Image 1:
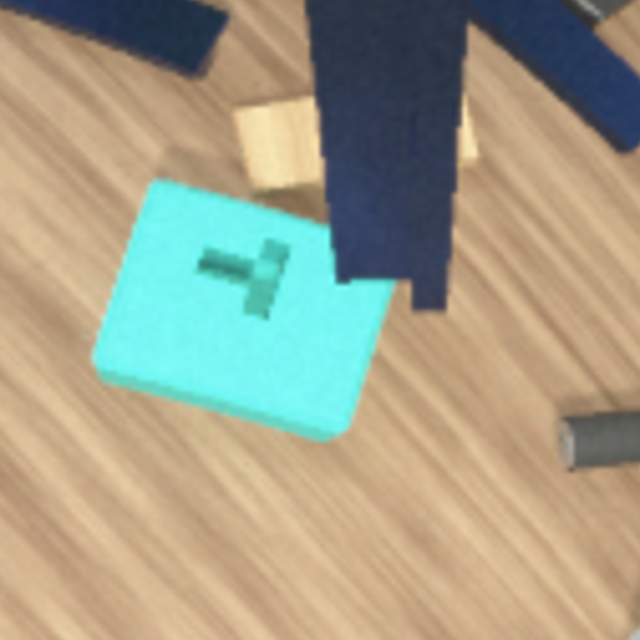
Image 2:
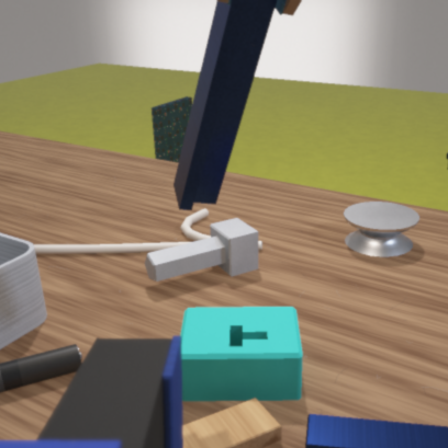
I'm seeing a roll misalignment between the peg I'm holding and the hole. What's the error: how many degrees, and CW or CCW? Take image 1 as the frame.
15.1° CCW

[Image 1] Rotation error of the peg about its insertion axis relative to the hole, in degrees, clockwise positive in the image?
-15.1

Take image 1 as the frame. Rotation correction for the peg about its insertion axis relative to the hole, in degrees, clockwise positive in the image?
+15.1

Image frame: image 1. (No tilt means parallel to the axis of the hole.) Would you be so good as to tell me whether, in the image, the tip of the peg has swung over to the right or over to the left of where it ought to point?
It has swung 11.4° over to the right.

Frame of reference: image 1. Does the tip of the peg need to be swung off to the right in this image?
No.

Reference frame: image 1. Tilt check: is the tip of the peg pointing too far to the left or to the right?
right

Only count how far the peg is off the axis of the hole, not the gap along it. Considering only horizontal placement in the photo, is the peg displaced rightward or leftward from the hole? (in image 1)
It's displaced rightward.

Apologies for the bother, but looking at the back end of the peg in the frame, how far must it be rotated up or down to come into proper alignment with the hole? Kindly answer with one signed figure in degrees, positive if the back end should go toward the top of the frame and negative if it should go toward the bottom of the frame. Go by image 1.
-18.0°

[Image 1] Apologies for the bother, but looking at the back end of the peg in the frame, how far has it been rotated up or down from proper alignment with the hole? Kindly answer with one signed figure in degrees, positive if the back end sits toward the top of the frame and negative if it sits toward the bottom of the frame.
+18.0°

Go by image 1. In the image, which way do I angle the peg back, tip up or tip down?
Tip up

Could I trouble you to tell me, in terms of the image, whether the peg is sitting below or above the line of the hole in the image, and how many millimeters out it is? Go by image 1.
Below, 15 mm

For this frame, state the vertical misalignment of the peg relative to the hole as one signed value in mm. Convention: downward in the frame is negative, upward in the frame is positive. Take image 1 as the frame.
-15 mm
